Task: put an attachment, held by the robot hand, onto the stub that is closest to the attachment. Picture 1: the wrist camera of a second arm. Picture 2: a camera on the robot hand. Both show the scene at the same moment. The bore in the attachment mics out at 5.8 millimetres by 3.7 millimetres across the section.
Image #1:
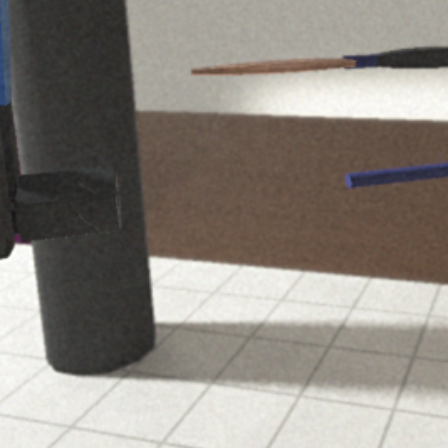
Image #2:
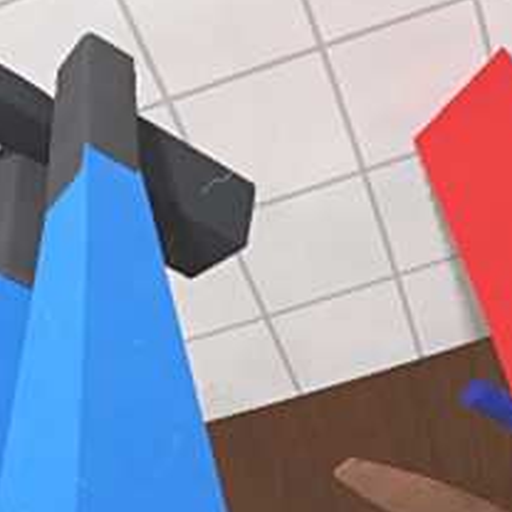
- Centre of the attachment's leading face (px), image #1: (117, 197)
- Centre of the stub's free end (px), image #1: (348, 180)
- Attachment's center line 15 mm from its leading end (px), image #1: (51, 205)
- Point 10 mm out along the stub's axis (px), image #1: (311, 185)
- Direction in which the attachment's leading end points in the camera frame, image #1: [0.96, -0.08, 0.28]
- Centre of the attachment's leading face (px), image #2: (224, 233)
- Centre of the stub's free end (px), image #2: (474, 391)
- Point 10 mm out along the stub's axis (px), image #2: (435, 370)
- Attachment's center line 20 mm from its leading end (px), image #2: (103, 164)
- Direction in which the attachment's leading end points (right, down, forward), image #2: [0.83, 0.47, 0.31]
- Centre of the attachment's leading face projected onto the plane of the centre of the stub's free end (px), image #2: (491, 384)
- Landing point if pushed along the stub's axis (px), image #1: (344, 173)
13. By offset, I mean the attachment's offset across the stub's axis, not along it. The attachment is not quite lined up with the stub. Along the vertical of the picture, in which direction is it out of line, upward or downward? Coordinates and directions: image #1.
Upward
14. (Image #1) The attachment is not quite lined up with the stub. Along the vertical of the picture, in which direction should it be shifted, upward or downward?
Downward
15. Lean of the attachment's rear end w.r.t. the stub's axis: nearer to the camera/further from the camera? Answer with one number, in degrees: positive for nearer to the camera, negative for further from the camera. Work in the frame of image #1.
0
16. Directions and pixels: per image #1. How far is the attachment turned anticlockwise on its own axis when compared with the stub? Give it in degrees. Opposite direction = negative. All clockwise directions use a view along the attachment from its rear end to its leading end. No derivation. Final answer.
-21
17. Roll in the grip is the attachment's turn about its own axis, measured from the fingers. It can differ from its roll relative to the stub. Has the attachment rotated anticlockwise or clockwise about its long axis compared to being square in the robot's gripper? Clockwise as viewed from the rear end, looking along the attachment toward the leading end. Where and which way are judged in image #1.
Clockwise
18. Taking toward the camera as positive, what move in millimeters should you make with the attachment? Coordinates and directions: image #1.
3.1 mm
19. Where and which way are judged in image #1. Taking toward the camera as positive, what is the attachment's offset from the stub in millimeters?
-3.1 mm
